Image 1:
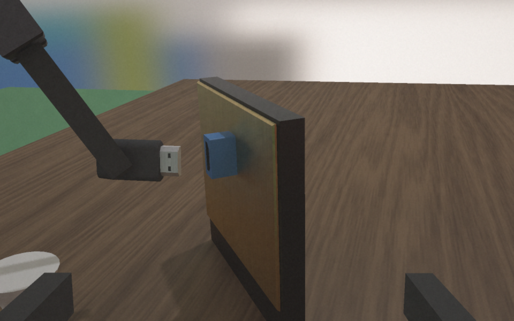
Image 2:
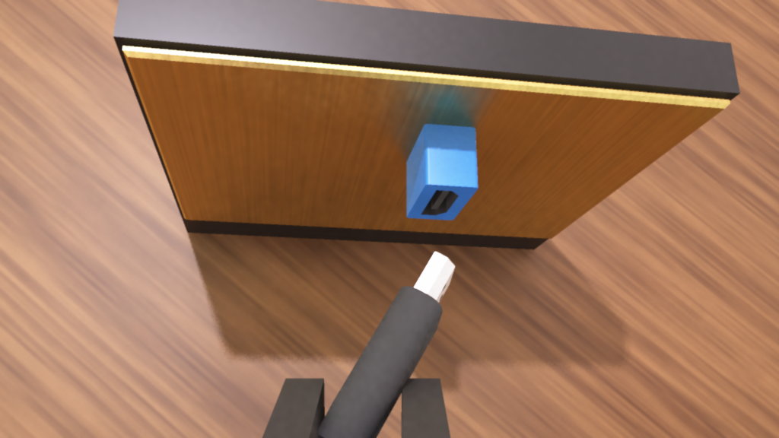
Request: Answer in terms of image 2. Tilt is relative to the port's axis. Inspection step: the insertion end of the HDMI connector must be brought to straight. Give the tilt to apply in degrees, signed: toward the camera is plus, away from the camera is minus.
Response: 9°
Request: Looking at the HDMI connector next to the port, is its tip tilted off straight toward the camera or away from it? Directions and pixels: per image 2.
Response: Its tip is tilted off away from the camera.
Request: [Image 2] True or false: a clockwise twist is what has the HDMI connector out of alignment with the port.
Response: False
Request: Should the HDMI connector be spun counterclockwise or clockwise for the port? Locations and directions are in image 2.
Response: Clockwise
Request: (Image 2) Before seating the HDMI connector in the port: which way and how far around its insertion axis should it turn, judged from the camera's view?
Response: clockwise 10°
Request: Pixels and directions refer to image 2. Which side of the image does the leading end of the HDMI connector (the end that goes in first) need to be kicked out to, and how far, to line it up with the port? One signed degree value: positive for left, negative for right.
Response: 29°
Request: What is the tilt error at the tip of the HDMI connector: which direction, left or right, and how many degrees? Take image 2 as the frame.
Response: Right, 29°
